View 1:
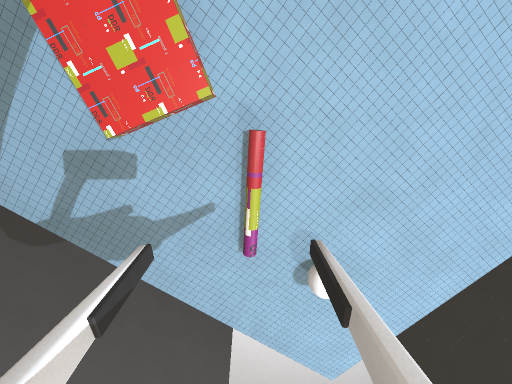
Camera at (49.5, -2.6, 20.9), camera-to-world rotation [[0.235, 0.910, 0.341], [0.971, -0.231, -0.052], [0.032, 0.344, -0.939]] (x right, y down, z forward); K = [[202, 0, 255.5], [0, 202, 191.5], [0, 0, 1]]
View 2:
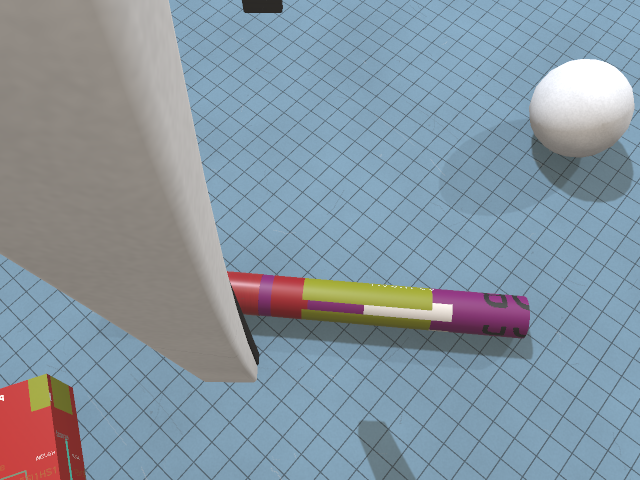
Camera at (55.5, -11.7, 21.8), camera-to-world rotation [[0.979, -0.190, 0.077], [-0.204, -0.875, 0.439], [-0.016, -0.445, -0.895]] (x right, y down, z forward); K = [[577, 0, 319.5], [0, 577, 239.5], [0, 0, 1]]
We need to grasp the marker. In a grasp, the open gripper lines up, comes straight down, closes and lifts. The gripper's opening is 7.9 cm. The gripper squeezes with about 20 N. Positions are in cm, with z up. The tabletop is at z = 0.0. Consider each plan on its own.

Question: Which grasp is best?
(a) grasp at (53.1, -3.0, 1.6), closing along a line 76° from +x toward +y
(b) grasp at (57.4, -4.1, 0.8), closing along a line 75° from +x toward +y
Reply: (b)

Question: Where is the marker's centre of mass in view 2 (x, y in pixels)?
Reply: (337, 301)
